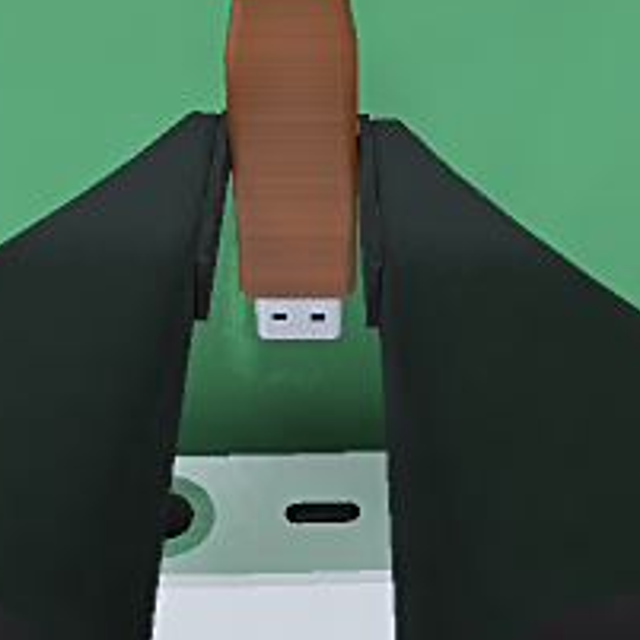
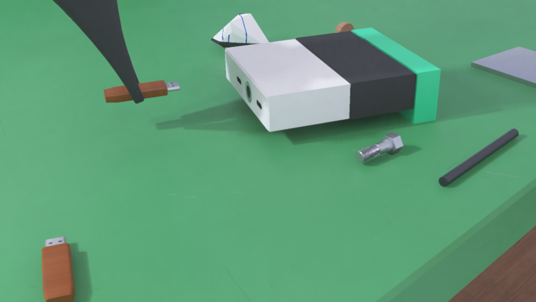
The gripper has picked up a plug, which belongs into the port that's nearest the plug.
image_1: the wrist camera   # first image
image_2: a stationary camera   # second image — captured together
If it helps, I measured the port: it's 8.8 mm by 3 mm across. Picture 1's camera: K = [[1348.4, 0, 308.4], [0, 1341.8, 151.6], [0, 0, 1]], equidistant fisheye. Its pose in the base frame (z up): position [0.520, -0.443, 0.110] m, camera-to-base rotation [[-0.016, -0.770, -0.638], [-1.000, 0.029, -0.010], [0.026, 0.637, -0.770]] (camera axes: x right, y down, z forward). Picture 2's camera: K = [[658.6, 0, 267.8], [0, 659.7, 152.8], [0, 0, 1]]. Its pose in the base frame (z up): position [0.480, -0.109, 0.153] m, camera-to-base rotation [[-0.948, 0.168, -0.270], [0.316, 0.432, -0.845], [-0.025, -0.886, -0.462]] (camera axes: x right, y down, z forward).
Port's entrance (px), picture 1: (322,512)
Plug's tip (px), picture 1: (299,330)
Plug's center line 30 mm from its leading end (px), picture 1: (292,82)
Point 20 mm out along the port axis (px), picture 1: (320,405)
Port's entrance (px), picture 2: (239,80)
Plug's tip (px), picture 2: (178,85)
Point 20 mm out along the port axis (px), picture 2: (204,85)
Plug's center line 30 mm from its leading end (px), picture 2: (122,93)
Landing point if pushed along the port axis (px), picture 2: (239,77)
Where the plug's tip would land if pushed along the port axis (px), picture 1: (305,531)
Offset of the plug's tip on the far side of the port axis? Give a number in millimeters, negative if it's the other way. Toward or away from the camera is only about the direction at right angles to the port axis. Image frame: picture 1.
-2.7
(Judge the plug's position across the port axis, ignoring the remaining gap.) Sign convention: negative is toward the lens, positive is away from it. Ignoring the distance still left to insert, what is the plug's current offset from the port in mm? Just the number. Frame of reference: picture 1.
-2.7
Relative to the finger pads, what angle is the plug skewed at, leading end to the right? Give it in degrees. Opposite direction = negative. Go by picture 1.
2.9
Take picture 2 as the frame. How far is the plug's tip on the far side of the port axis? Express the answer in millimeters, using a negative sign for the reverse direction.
-2.8
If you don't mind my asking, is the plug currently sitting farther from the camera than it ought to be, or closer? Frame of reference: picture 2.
closer
